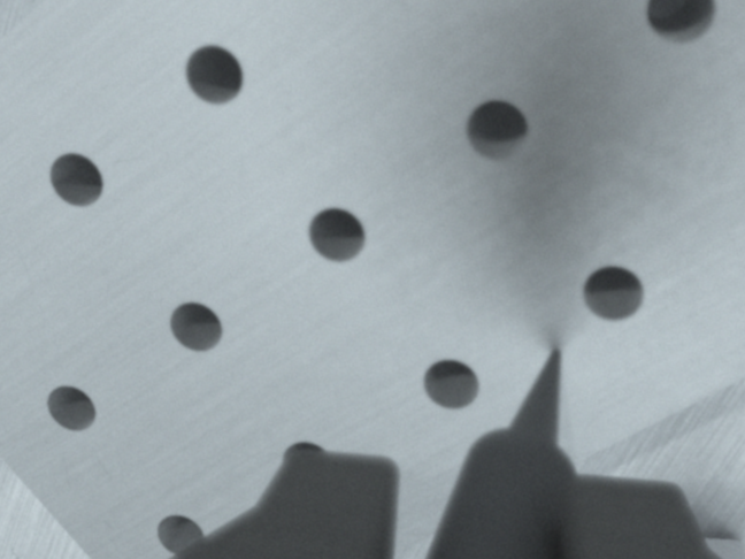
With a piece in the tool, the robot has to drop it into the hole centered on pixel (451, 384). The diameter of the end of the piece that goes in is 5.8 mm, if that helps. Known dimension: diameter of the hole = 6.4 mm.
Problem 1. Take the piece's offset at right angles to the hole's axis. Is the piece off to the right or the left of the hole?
It's off to the right.

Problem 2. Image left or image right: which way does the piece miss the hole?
Image right

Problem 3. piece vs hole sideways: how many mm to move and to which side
10.8 mm, left

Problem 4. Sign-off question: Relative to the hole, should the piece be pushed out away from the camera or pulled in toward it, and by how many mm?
Out away from the camera, 6.5 mm

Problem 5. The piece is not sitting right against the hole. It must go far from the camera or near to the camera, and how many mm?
Far from the camera, by 6.5 mm.

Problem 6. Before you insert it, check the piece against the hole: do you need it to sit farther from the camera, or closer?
Farther

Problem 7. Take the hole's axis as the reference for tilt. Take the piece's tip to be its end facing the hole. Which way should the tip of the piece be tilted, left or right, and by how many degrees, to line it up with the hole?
Left, 7 degrees

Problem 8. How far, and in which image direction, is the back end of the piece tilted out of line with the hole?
7° to the left

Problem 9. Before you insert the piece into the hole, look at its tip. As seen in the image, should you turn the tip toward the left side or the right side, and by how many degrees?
The left side, 7 degrees
